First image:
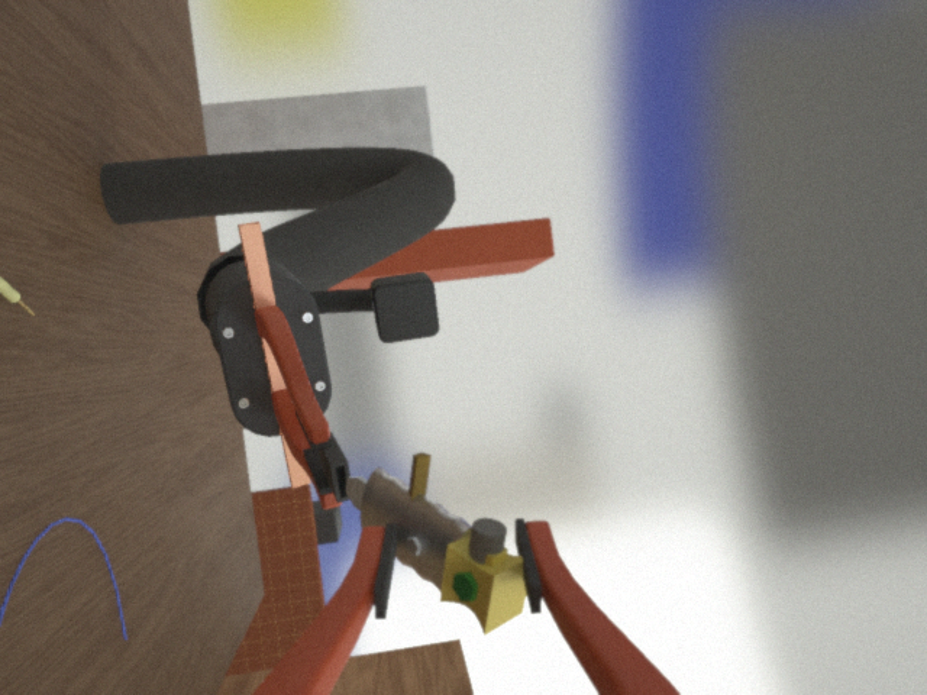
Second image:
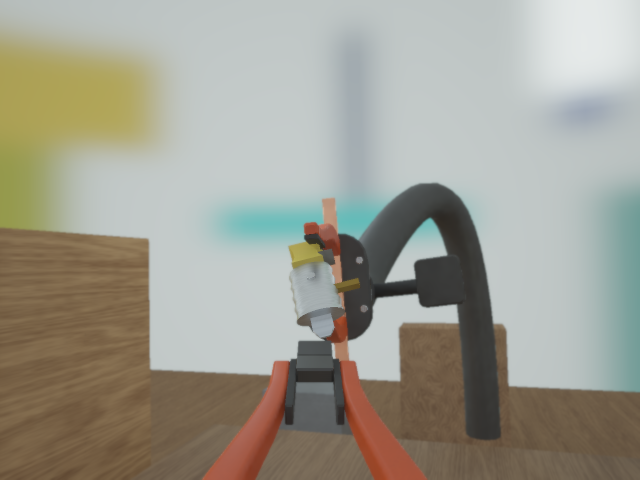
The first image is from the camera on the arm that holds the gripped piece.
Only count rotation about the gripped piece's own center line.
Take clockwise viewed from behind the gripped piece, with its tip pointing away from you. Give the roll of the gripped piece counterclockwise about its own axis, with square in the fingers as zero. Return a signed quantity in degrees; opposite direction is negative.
-13

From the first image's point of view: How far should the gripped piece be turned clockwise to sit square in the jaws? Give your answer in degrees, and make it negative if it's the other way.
-13
